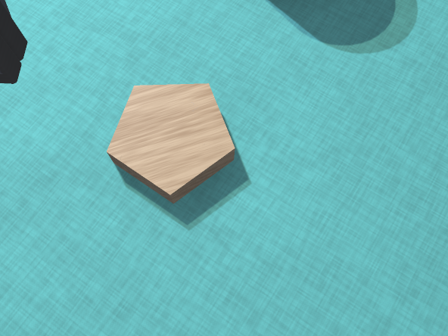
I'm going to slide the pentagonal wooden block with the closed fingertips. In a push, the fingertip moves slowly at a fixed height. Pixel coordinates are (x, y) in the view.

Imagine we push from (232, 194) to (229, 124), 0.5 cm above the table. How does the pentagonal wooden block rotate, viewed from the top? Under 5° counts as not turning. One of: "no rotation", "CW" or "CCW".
CCW
